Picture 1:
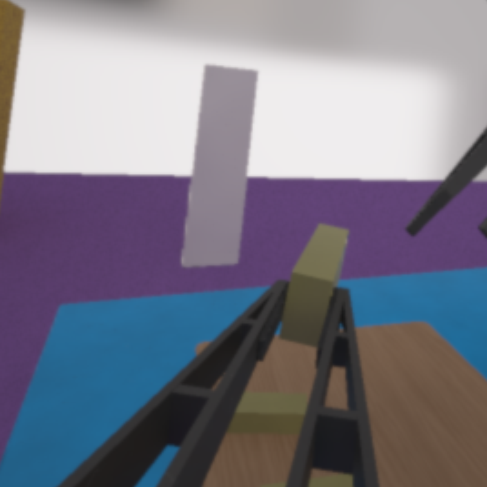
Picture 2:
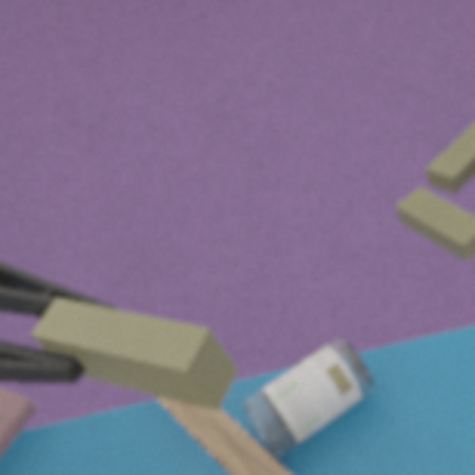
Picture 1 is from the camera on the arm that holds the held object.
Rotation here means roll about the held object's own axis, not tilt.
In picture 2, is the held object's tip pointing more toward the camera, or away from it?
toward
